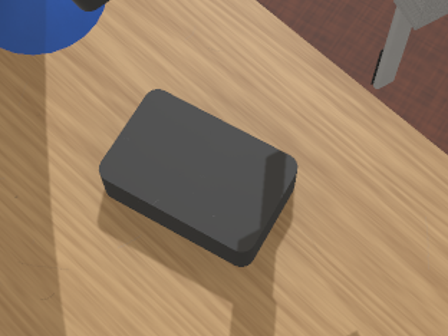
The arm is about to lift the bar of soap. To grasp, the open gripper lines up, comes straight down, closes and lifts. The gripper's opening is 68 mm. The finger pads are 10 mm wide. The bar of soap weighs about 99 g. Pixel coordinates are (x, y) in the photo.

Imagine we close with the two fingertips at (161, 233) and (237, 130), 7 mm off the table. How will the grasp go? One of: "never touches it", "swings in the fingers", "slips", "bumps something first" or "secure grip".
secure grip
